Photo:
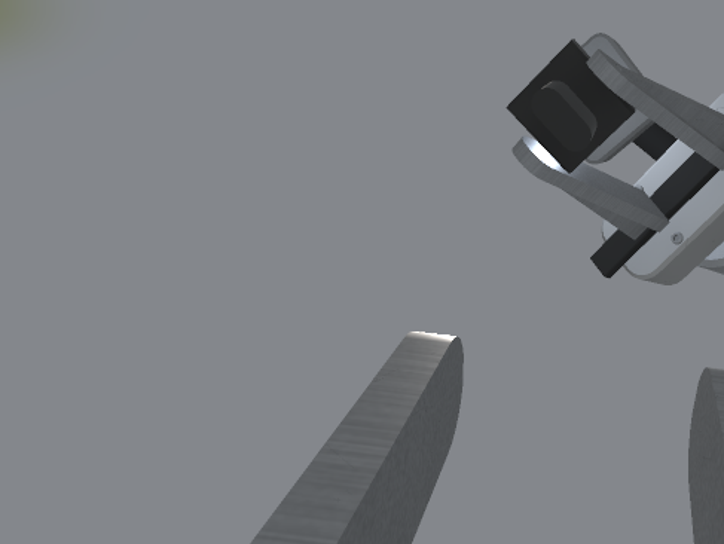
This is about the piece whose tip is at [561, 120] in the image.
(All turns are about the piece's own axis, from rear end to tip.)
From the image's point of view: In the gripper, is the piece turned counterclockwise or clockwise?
clockwise
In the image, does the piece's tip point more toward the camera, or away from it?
toward
